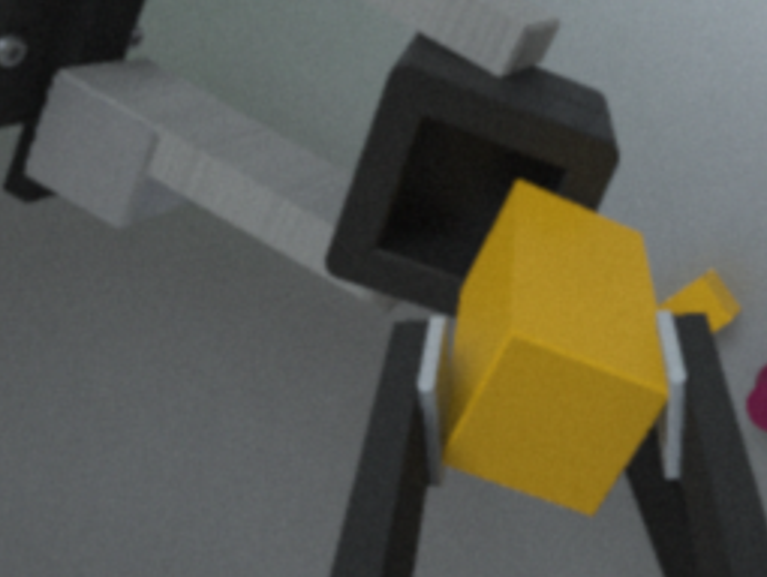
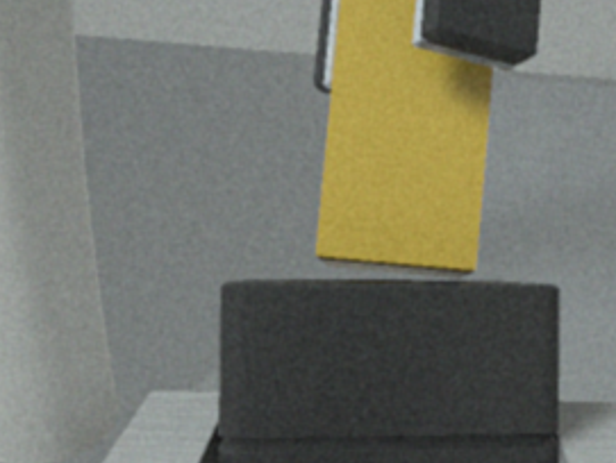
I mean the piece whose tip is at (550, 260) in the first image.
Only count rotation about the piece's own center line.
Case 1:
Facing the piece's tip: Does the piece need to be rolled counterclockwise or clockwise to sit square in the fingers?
clockwise
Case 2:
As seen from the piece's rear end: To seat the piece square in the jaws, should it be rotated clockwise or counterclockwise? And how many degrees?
counterclockwise, 27 degrees
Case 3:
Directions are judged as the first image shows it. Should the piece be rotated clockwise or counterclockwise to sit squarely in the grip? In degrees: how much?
counterclockwise, 27 degrees
